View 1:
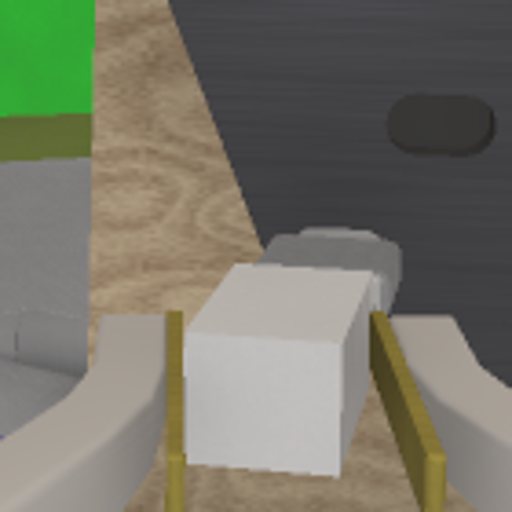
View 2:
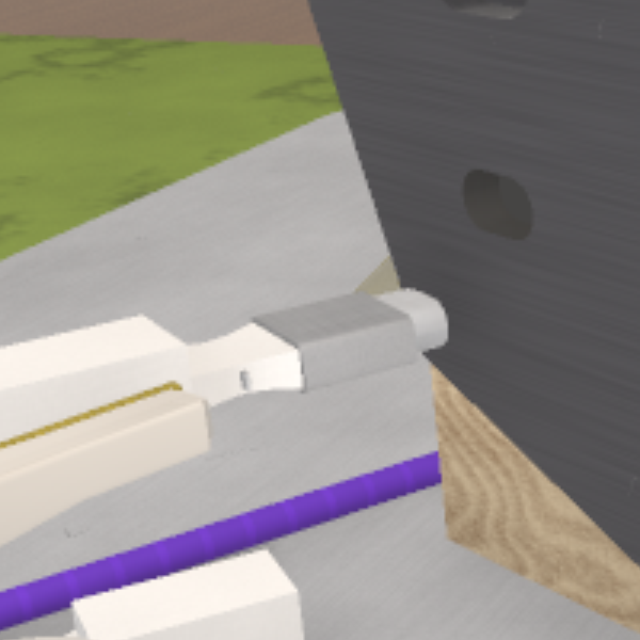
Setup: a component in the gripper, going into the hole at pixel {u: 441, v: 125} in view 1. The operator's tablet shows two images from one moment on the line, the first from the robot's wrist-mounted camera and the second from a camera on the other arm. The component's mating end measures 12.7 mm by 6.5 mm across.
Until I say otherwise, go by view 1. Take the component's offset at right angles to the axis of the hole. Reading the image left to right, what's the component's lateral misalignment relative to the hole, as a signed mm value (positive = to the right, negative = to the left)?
-13.2 mm

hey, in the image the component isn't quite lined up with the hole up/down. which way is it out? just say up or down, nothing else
down

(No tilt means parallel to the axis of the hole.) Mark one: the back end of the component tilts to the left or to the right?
left
